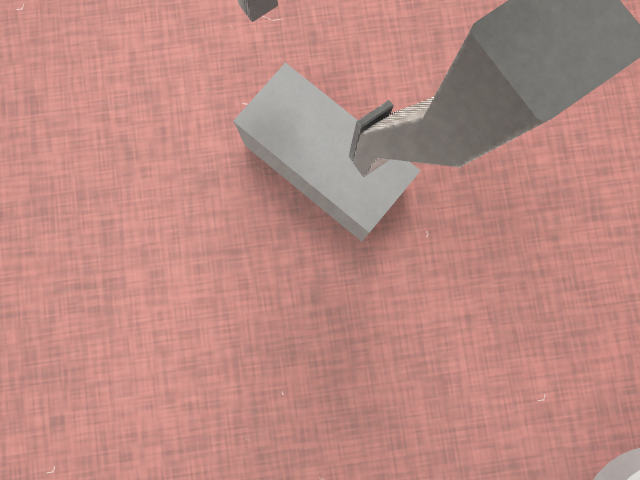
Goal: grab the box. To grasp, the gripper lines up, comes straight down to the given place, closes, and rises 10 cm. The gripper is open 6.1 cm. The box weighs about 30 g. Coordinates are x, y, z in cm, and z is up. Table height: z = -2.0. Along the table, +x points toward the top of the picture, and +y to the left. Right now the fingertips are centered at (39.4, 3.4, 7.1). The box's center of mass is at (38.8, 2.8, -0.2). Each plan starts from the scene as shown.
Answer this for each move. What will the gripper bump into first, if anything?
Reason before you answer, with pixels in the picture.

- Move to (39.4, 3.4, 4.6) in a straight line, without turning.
Path of the gripper's tip: (312, 79) to (313, 107)
Height above the table: 9.1 cm to 6.6 cm
Nothing is in the way.
Answer: Nothing

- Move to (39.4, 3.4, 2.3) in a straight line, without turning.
Path of the gripper's tip: (312, 79) to (313, 128)
Height above the table: 9.1 cm to 4.3 cm
Nothing is in the way.
Answer: Nothing

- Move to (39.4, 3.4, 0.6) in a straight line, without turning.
Path of the gripper's tip: (312, 79) to (314, 139)
Height above the table: 9.1 cm to 2.6 cm
After 5.5 cm, a finger hits the box at (343, 194).
Answer: The box
